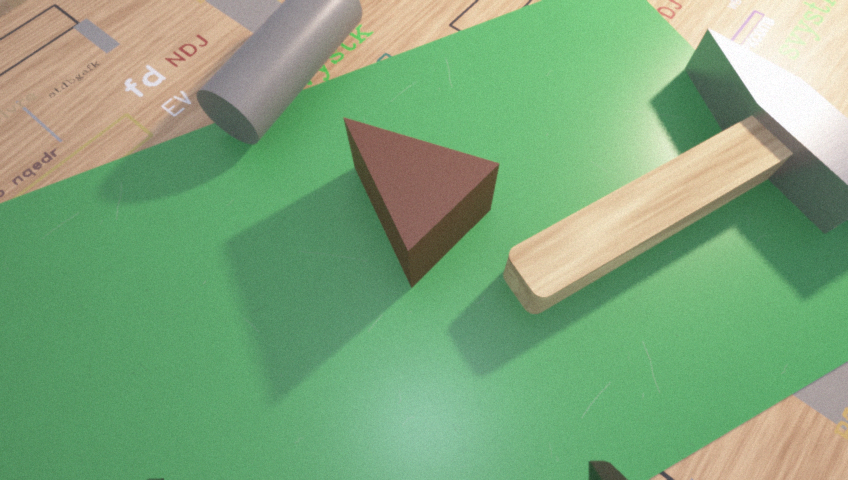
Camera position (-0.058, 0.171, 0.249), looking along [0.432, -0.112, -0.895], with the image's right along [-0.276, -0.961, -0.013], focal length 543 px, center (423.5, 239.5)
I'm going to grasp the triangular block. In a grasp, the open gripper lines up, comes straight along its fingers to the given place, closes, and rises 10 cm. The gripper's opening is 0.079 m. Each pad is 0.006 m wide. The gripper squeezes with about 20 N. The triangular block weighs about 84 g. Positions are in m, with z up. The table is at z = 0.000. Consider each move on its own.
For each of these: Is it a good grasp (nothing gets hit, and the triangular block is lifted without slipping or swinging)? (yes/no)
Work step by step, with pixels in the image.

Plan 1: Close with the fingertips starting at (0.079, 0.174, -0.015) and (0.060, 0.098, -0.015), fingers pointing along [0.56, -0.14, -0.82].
Open fingertips: (354, 242) and (500, 236)
Their height above the table: -0.015 m
Way in: a finger hits the hammer at (515, 256).
Answer: no

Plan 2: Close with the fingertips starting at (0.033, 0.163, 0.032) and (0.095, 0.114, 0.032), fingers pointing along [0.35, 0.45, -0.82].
Open fingertips: (390, 279) and (454, 140)
Their height above the table: 0.032 m
Way in: clear.
The fingers overlap it by 0.016 m from their tips.
Width at the pads: 0.055 m
Once gripped, the pads press on it head-on.
Weight: about 84 g
Center of mass: (417, 198)
The pads can hold that.
Answer: yes
